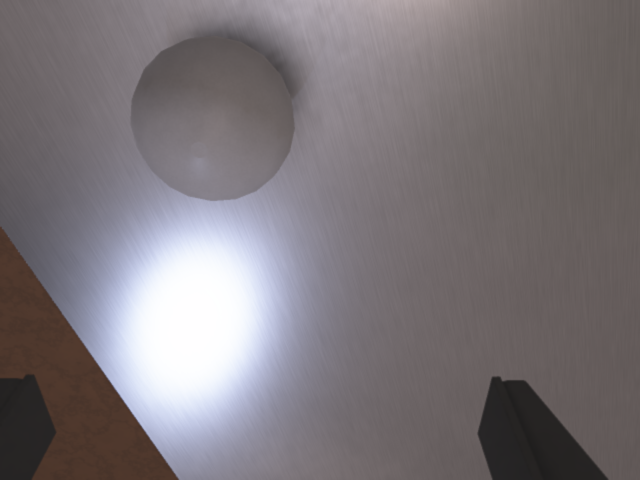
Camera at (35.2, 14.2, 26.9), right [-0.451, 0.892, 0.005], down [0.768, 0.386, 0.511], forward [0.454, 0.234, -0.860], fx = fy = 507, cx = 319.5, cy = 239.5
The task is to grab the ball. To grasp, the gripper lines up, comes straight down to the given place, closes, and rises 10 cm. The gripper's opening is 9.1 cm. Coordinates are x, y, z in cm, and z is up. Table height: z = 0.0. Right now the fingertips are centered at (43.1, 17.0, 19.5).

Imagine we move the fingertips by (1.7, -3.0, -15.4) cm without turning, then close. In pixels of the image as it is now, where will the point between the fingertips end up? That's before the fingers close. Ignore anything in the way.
(221, 148)

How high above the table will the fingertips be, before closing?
4.2 cm

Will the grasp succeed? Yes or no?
Yes

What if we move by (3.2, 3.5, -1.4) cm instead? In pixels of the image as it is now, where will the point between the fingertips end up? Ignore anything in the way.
(341, 477)

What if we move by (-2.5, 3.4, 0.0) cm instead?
(471, 379)

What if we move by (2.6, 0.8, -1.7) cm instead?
(261, 424)
